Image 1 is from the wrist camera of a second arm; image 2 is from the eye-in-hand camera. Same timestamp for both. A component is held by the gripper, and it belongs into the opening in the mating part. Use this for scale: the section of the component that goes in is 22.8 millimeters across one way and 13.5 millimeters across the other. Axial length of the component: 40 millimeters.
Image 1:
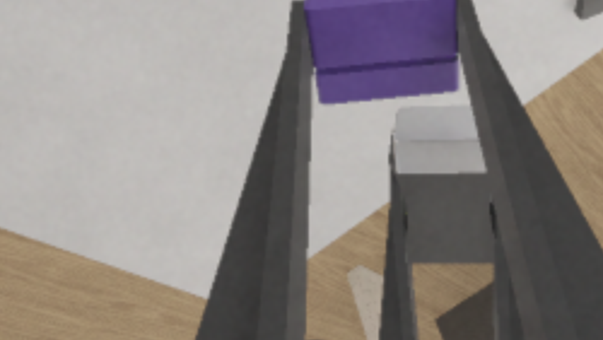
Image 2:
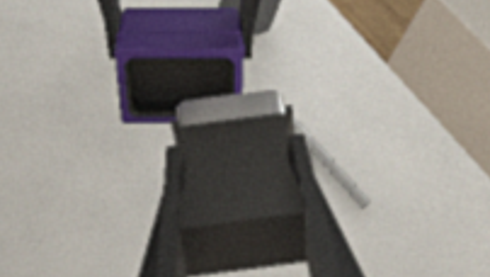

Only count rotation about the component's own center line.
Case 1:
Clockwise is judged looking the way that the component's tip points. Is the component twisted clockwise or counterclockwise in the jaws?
counterclockwise
